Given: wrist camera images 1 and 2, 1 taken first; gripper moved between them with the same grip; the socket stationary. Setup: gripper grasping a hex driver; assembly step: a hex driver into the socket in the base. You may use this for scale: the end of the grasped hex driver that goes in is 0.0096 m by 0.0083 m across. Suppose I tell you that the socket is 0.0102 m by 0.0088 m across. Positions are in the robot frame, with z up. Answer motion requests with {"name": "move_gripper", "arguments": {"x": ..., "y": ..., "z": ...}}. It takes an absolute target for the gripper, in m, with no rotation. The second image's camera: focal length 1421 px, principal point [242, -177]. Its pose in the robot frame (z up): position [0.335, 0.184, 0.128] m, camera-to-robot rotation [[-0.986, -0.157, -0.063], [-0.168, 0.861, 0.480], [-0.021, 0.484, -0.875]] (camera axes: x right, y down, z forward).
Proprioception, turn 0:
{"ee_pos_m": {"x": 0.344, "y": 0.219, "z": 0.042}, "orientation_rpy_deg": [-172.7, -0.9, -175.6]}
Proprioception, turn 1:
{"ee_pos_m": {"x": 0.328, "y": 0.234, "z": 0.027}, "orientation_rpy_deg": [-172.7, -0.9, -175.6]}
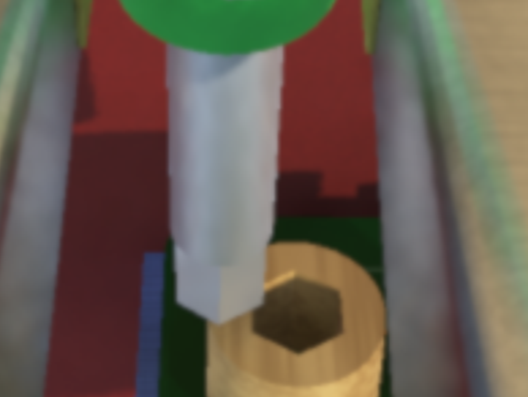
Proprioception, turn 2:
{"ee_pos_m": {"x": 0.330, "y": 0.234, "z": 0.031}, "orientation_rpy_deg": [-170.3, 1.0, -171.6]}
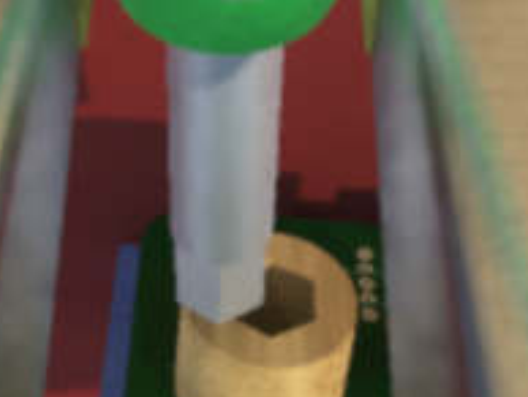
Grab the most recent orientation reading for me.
[-170.3, 1.0, -171.6]
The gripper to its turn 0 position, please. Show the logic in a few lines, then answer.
Now at {"x": 0.330, "y": 0.234, "z": 0.031}
Move by {"x": 0.014, "y": -0.015, "z": 0.011}
x: 0.330 + 0.014 = 0.344
y: 0.234 - 0.015 = 0.219
z: 0.031 + 0.011 = 0.042
So: {"name": "move_gripper", "arguments": {"x": 0.344, "y": 0.219, "z": 0.042}}
